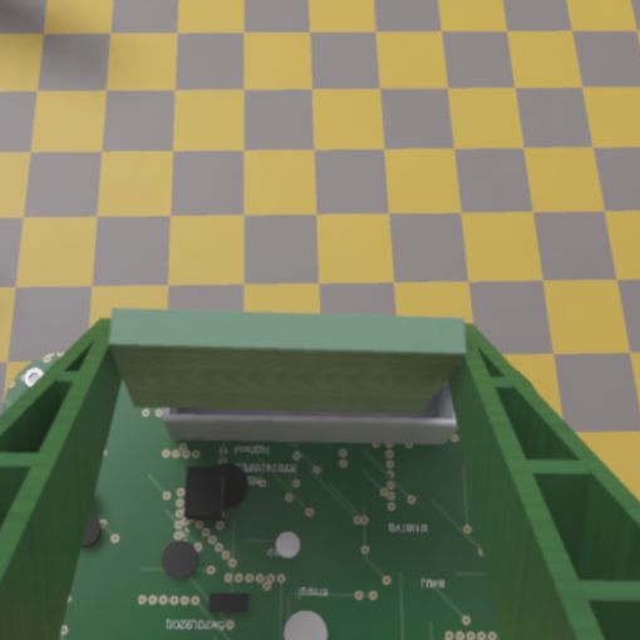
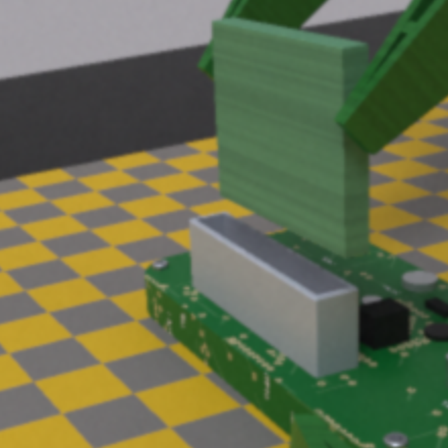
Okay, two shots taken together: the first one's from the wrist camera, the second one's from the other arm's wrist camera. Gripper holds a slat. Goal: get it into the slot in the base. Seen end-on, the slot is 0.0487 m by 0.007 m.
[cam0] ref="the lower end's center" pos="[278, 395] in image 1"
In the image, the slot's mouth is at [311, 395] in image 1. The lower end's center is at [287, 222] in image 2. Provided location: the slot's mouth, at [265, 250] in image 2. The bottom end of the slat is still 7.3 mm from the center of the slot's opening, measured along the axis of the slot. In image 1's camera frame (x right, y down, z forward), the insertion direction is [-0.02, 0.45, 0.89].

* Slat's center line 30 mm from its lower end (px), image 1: [286, 345]
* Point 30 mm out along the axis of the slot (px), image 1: [320, 347]
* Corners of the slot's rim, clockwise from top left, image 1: [171, 373], [451, 378], [453, 418], [169, 413]
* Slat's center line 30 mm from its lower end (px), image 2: [283, 69]
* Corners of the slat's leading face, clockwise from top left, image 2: [219, 196], [240, 192], [369, 253], [345, 259]
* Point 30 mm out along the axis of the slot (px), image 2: [261, 104]
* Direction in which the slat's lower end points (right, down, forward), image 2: [0.09, 0.95, 0.30]
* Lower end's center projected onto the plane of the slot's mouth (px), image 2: [288, 257]
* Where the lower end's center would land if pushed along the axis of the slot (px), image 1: [277, 405]
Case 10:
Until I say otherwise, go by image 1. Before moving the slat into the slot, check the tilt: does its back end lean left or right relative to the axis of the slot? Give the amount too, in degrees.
Right, 2°
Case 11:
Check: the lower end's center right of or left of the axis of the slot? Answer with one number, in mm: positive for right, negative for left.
-5.9
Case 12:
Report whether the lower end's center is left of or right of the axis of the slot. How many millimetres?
Left, 5.9 mm
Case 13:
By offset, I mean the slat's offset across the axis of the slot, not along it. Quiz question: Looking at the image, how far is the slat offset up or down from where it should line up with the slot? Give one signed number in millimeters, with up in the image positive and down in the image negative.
-1.6 mm
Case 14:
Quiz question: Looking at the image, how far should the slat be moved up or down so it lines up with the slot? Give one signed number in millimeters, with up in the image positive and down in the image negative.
+1.6 mm
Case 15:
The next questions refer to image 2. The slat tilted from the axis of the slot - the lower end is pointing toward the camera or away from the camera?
Toward
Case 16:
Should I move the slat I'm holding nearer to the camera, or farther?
I should move it farther.
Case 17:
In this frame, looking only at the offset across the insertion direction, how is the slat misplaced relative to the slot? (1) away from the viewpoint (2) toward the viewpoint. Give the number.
2
